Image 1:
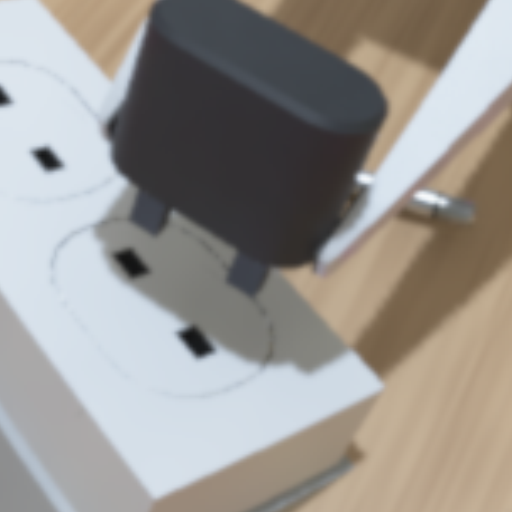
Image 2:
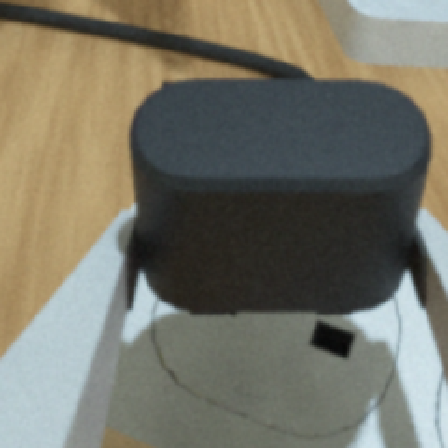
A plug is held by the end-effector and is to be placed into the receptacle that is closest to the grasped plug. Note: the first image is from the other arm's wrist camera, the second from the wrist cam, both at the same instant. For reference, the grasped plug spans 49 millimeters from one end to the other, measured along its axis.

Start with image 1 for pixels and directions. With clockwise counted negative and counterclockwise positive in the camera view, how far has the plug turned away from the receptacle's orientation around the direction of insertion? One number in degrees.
+21.6°

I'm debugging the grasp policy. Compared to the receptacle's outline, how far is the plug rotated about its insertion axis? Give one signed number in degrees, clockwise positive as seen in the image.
-21.6°

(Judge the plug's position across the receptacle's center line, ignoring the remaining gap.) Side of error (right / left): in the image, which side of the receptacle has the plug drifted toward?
Right

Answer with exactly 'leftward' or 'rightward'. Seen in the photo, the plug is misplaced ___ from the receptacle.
rightward

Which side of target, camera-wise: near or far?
Far.
